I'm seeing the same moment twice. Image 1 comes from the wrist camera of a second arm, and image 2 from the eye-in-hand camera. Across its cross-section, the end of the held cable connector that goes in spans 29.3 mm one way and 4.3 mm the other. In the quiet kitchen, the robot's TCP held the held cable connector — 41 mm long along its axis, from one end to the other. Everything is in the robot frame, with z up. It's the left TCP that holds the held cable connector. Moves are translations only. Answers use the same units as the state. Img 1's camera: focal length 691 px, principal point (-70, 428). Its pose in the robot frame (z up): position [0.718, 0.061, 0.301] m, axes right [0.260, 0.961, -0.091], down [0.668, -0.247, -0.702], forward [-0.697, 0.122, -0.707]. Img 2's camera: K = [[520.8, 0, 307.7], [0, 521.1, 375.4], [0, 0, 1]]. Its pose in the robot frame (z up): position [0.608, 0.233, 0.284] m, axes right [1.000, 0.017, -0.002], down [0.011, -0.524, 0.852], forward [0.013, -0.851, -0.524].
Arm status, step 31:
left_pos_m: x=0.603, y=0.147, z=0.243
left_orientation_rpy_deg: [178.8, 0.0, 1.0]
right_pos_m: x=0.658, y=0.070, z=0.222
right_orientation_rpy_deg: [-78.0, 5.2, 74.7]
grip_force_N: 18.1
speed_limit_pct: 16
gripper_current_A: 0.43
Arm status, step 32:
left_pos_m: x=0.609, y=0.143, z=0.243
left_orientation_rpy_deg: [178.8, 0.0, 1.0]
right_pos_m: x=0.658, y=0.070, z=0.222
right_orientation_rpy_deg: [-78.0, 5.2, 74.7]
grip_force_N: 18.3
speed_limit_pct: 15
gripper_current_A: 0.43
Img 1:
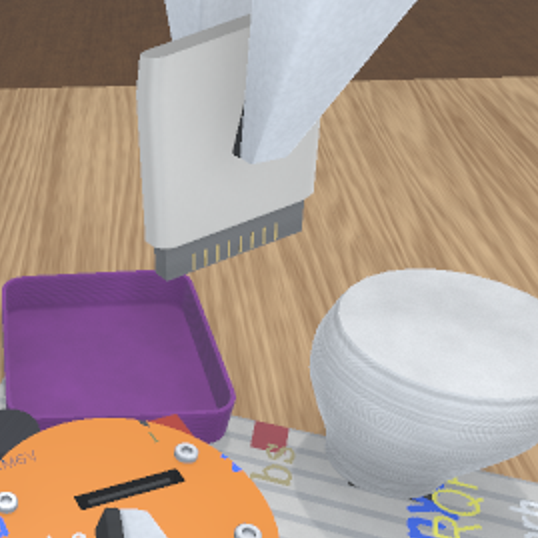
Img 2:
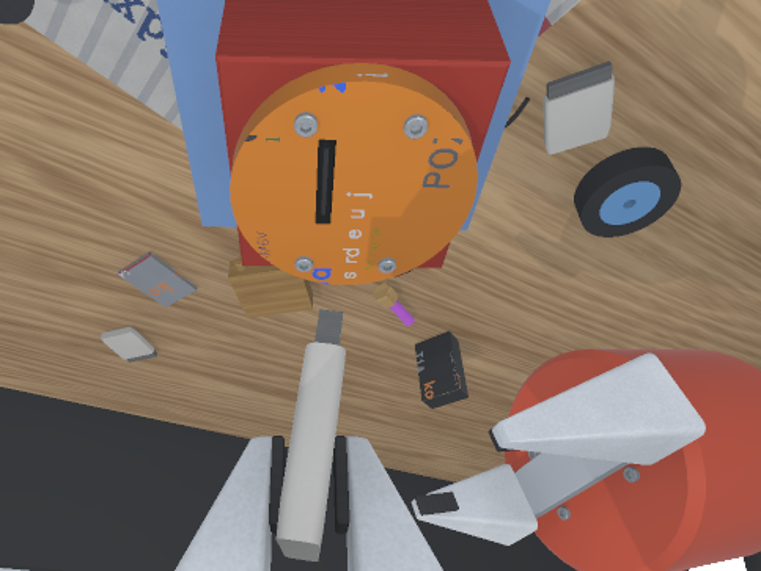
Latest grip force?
18.3 N
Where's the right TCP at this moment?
x=0.658, y=0.070, z=0.222
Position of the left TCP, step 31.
x=0.603, y=0.147, z=0.243
